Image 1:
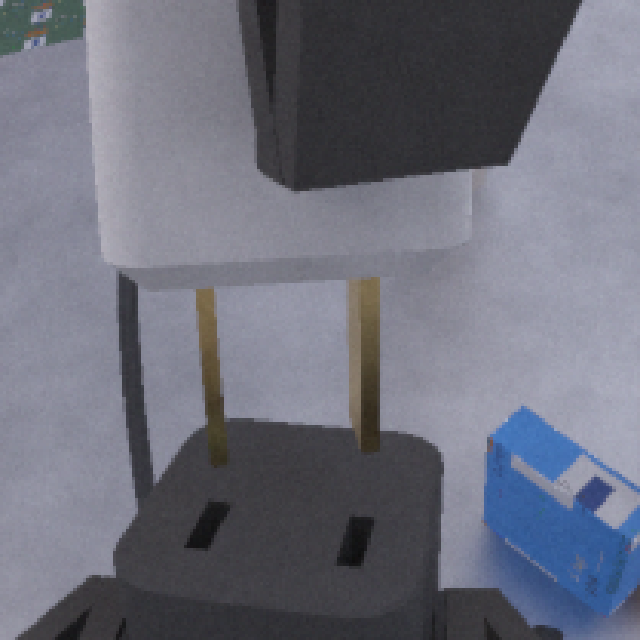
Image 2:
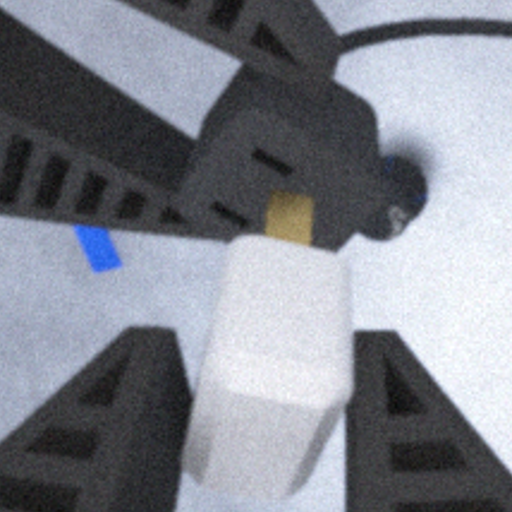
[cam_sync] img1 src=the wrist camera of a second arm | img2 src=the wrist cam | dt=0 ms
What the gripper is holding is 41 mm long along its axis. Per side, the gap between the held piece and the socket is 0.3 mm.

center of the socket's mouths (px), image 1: (280, 533)
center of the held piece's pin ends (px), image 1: (291, 443)
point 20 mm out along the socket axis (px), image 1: (267, 311)
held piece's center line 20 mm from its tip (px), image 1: (282, 220)
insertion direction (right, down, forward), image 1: [-0.01, 0.94, 0.34]
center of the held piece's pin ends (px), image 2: (281, 227)
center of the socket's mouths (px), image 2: (250, 189)
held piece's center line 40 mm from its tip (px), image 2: (257, 447)
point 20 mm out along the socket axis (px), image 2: (234, 276)
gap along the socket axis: 5 mm
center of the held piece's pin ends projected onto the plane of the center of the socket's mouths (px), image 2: (284, 207)
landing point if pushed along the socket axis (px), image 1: (294, 492)
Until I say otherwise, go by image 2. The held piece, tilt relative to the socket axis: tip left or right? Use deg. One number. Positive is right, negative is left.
0.0
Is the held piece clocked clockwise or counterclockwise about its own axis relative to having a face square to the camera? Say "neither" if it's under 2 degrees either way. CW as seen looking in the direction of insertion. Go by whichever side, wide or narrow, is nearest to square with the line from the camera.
clockwise
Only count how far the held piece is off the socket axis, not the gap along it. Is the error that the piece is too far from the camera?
Yes
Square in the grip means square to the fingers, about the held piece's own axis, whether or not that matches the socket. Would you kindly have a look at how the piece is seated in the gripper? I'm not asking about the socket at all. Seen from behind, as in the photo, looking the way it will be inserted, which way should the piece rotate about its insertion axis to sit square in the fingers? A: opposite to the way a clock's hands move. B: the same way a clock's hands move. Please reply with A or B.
A
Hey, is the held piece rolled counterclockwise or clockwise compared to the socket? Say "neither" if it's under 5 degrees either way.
counterclockwise
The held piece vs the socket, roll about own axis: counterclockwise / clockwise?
counterclockwise
